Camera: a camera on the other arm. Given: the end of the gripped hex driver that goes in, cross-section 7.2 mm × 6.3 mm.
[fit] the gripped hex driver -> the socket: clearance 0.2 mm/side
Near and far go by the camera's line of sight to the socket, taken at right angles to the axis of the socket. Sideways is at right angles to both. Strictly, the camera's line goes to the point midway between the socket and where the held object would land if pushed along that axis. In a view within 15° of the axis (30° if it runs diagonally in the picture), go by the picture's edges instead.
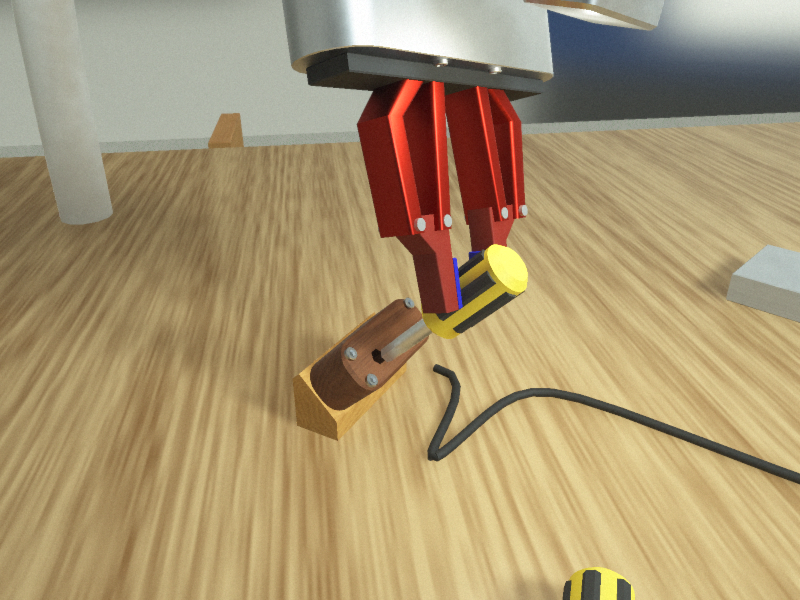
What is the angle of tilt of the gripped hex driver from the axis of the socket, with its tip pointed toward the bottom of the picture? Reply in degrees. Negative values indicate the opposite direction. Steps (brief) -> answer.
Tip at (386, 355)
50 mm back along its center line: (463, 299)
If it were straight, that would be at (463, 304)
The difference has a component of 3.9 px toward the top of the picture
At about 2.54 px/mm, that's 3.9 / 2.54 = 1.5 mm
Its rear end leans asin(1.5 / 50) = 2° that way, so its tip points toward the bottom of the picture
Final answer: 2
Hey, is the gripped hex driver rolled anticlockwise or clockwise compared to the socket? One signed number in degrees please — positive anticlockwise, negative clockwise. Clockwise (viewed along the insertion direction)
-17
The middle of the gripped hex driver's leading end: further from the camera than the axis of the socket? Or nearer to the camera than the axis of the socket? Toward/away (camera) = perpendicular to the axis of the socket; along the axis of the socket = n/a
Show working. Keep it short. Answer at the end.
Tip at (386, 355), socket at (378, 356)
Gap along the axis ≈ 2.3 mm
Pushed straight in, it lands at (382, 357)
Its miss has a component of 3.3 px further from the camera
Scale that way ≈ 1.56 px/mm
Offset = 3.3 / 1.56 = 2.1 mm
Final answer: Further
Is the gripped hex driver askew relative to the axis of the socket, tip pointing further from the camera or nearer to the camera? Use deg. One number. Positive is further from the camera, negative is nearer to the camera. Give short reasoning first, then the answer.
If it were straight, the gripped hex driver would be seen about 47° from end-on
It's seen about 49° from end-on
Its rear end leans 49 - 47 = 2° further from the camera, so its tip points nearer to the camera
Final answer: -2
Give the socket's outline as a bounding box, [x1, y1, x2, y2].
[371, 349, 384, 363]
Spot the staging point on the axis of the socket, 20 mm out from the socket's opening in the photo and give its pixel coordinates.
(406, 337)
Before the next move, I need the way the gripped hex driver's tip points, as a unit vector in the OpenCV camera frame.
[-0.62, 0.50, 0.60]
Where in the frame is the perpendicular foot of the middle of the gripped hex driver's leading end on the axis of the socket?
(381, 354)
